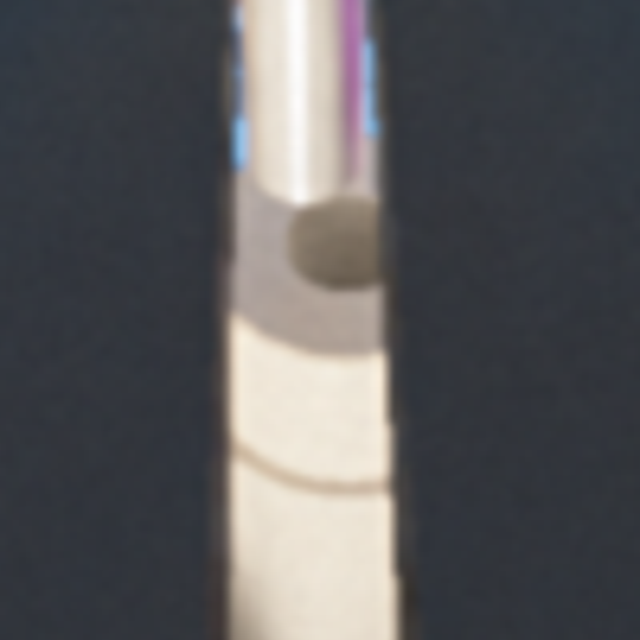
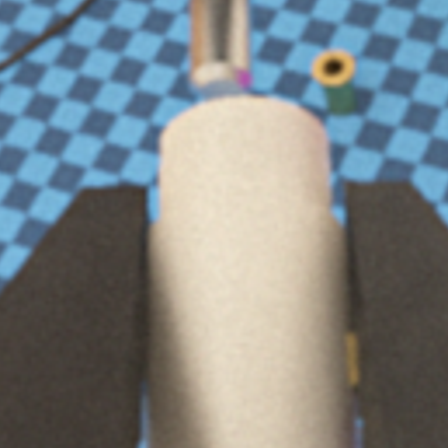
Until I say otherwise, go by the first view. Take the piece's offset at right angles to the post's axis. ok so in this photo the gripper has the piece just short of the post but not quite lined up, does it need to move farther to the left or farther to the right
farther to the left
